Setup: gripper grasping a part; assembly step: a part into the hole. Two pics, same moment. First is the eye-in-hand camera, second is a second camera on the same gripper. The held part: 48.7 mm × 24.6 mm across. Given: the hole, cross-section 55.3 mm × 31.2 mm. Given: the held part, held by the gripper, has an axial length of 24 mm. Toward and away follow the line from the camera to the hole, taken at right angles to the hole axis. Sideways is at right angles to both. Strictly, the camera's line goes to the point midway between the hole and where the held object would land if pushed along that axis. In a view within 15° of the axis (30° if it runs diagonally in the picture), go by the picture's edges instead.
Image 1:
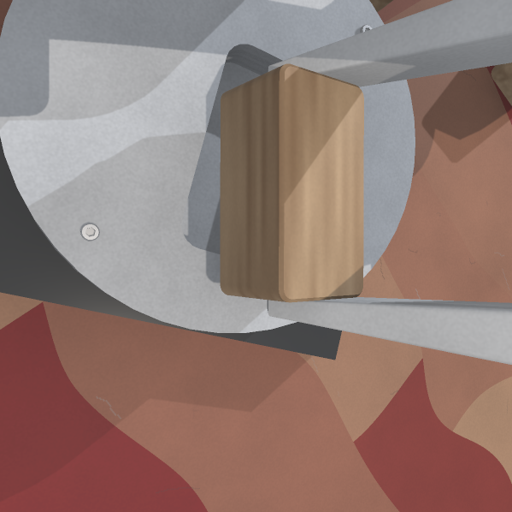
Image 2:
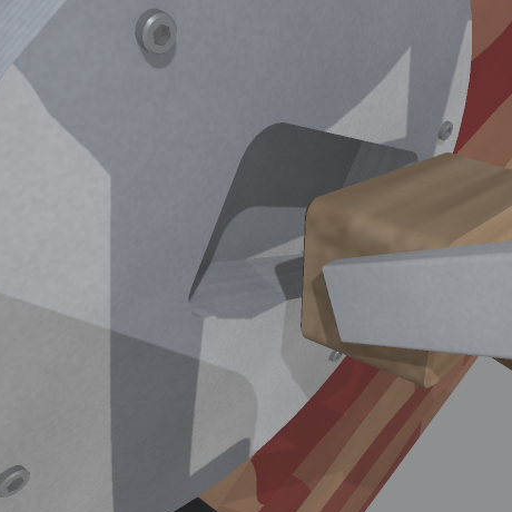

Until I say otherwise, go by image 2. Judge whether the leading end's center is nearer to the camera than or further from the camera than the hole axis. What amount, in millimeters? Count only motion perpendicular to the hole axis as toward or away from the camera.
10.7 mm further
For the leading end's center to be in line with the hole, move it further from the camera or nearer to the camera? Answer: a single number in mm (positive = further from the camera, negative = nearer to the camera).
-10.7
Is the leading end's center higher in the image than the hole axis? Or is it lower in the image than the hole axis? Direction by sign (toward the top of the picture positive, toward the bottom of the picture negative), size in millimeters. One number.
+3.9
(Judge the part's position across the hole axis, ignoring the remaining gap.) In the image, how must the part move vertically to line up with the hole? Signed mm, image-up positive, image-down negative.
-3.9 mm
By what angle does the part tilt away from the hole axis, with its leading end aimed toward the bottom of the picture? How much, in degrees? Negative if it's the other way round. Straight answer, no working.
+12
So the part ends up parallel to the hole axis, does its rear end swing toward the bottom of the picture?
yes
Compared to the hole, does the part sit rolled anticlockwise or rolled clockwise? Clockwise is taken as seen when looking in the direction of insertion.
anticlockwise
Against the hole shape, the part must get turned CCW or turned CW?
CW
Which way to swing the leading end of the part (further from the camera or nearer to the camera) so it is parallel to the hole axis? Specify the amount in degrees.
7 degrees nearer
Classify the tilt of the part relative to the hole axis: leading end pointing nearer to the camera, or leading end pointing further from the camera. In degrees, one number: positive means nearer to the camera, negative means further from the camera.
-7
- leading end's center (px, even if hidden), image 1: (261, 196)
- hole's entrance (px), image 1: (261, 157)
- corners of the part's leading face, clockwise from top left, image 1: (221, 93), (297, 111), (296, 288), (221, 292)
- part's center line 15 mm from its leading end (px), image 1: (299, 191)
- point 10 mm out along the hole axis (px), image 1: (275, 150)
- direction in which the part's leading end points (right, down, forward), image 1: [-0.66, 0.00, 0.75]
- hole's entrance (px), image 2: (324, 223)
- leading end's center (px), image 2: (382, 234)
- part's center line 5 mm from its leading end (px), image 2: (405, 242)
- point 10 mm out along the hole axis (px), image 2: (370, 252)
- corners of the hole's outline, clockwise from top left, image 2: (257, 116), (425, 154), (362, 284), (177, 323)
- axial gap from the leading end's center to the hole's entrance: 5.9 mm
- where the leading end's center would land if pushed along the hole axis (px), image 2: (357, 218)
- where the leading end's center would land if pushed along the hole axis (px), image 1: (253, 199)
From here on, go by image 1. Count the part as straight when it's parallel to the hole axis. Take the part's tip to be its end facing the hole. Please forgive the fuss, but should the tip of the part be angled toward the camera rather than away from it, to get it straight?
No
